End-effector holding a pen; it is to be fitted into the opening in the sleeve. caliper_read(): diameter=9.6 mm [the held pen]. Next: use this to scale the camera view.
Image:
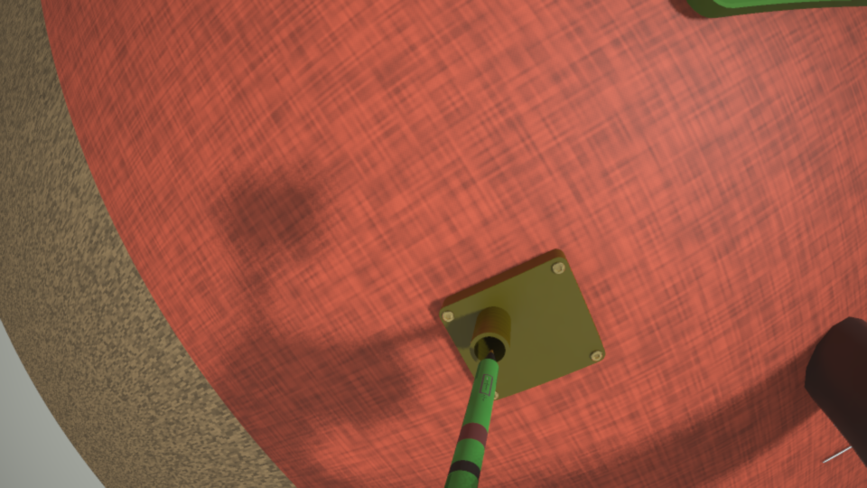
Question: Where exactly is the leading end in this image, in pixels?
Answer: [491, 350]
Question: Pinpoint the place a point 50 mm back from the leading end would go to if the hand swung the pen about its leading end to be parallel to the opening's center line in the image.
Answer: [481, 414]
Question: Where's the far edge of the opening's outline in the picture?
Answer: [487, 363]
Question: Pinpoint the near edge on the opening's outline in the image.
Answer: [491, 336]
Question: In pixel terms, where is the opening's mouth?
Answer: [489, 350]
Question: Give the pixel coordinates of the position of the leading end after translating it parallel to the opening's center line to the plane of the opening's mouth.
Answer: [491, 350]
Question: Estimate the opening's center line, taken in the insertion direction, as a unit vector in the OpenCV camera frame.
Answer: [0.20, -0.26, 0.94]
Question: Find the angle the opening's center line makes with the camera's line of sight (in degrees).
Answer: 30°
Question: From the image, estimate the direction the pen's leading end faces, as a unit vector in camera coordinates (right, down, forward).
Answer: [0.22, -0.21, 0.95]
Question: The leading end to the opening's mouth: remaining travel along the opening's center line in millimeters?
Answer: 0 mm
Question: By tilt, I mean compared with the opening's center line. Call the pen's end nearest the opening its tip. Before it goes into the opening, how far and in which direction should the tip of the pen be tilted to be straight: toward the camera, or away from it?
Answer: 3° toward the camera
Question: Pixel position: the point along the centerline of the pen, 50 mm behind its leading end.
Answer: [479, 408]
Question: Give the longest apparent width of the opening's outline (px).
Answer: 32 px
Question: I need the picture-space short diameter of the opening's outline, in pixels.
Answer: 27 px
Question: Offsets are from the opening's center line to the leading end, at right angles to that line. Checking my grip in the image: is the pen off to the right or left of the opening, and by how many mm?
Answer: Right, 1 mm
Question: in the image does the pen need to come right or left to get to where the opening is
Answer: left
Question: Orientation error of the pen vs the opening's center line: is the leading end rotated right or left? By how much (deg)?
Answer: right, 1°
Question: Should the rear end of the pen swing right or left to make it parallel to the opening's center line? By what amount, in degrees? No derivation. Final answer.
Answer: right, 1°
